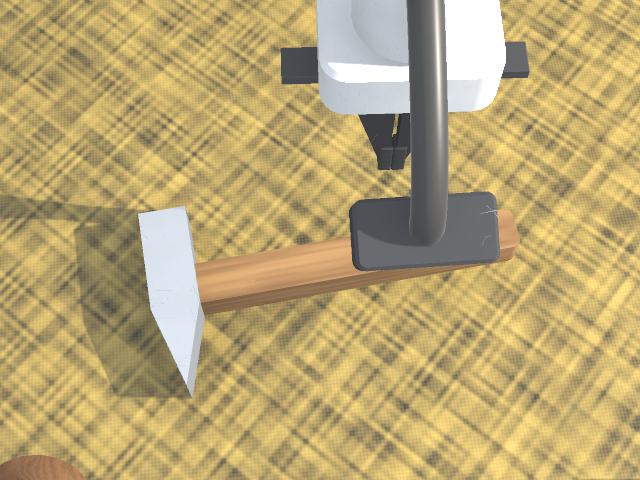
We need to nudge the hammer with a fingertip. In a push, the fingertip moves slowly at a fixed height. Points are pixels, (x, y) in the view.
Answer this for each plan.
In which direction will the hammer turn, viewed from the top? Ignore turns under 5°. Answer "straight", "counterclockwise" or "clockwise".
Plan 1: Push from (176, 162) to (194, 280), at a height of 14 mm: straight
